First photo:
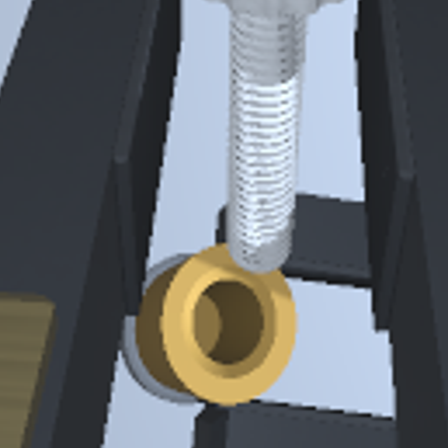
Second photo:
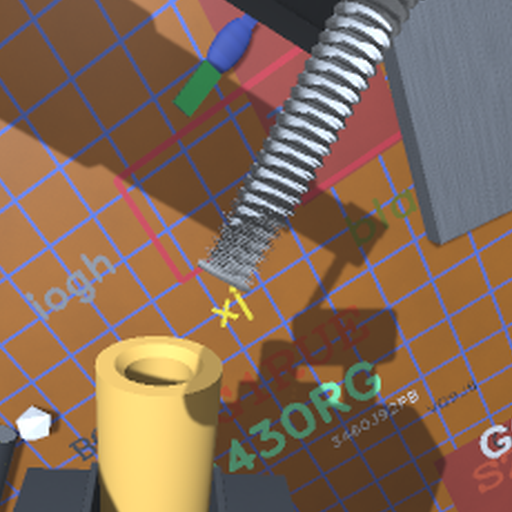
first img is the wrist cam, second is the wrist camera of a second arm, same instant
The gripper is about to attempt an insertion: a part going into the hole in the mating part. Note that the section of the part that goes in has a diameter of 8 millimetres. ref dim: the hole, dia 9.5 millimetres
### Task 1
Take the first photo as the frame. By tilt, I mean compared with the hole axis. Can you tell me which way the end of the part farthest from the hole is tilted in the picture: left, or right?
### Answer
Left
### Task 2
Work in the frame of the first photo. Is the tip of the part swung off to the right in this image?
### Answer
Yes.
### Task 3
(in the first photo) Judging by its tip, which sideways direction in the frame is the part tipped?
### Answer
Right
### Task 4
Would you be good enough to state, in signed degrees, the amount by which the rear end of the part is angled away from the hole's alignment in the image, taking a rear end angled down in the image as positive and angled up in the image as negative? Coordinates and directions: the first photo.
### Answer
-28°
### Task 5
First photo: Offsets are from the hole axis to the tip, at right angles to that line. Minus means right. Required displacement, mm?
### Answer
1 mm
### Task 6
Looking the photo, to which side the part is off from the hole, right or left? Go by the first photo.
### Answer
Right
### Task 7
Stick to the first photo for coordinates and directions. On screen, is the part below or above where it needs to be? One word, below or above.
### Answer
above
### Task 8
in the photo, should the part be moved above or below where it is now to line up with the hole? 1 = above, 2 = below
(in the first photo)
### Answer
2
